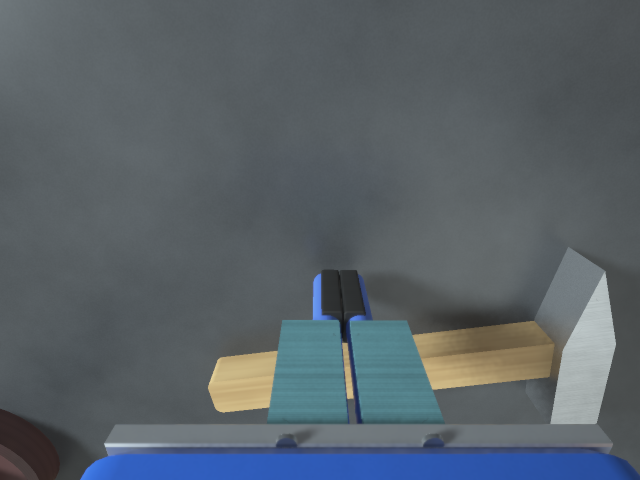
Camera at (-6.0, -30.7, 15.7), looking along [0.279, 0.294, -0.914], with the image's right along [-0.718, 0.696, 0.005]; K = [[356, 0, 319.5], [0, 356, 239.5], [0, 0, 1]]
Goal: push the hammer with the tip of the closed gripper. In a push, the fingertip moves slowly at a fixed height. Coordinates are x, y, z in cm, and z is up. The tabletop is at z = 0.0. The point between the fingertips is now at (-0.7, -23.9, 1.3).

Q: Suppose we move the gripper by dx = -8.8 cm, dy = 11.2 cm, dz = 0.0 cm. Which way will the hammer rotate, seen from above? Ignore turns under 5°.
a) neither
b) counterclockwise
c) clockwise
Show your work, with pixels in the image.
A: The push goes from (338, 283) to (623, 315).
In the image, it goes mostly right.
The center of mass is at (546, 355).
The push's line passes above the center of mass.
Pushing right, above the center of mass, turns it clockwise.
Answer: c
